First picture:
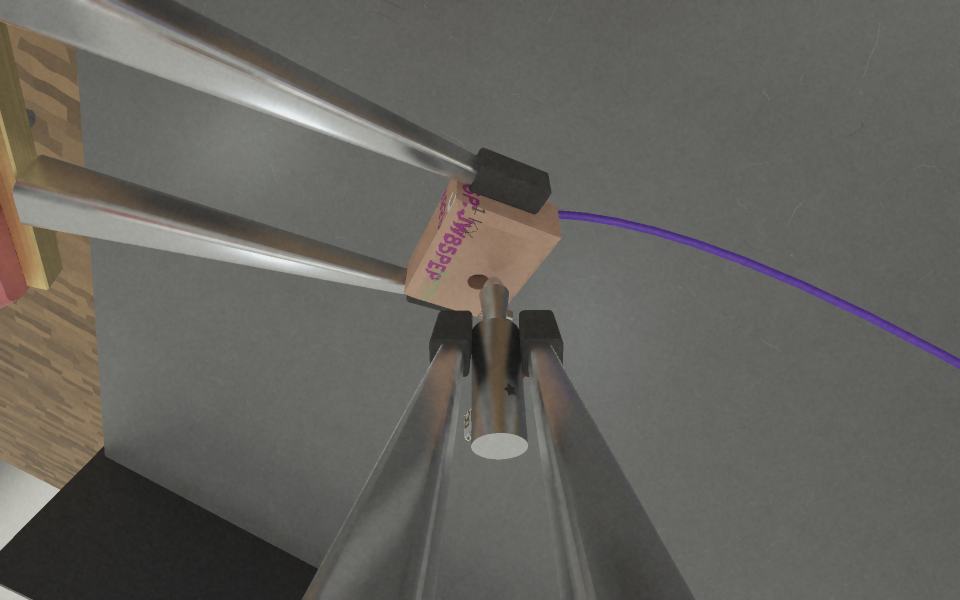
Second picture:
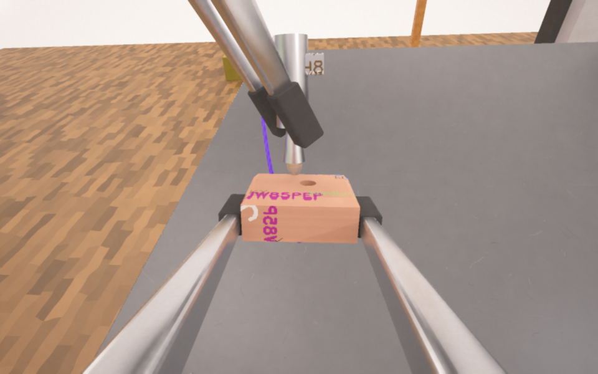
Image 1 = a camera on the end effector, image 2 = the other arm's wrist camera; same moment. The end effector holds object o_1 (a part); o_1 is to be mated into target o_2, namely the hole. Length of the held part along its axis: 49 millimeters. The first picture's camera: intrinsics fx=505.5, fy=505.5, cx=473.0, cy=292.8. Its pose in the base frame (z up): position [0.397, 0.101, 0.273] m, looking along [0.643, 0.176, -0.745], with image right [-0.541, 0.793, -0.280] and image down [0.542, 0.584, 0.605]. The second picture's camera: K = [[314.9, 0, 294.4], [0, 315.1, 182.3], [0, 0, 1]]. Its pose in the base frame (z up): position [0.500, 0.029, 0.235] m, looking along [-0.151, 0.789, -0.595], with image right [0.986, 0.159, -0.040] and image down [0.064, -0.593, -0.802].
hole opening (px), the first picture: (478, 282)
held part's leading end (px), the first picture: (493, 280)
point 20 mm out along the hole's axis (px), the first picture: (477, 339)
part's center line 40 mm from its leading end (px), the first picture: (498, 409)
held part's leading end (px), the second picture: (294, 174)
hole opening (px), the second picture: (307, 183)
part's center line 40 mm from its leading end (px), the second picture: (291, 63)
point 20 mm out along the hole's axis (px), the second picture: (309, 130)
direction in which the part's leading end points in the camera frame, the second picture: [0.03, 0.95, 0.32]
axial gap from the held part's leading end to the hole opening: 2.8 mm
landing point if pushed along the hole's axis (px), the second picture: (294, 181)
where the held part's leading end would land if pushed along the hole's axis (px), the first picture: (493, 273)
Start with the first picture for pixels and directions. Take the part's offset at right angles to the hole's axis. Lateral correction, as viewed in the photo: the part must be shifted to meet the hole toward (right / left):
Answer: Left
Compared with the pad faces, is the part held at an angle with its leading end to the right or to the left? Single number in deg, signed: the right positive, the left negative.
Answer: -1
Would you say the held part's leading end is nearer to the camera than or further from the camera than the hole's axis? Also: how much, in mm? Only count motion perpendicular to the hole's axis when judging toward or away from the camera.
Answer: nearer, 3.7 mm
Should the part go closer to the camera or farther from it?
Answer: Farther
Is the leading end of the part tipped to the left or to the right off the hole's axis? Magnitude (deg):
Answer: left, 1°
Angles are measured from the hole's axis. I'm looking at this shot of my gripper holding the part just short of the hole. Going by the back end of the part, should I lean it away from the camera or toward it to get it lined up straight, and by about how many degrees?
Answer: Away from the camera, 2°
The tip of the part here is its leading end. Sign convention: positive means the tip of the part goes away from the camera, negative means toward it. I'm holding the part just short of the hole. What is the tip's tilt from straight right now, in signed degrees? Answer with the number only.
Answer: 2
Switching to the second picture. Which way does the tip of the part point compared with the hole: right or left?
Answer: Right
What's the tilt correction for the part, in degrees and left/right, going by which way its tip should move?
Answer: 2° left
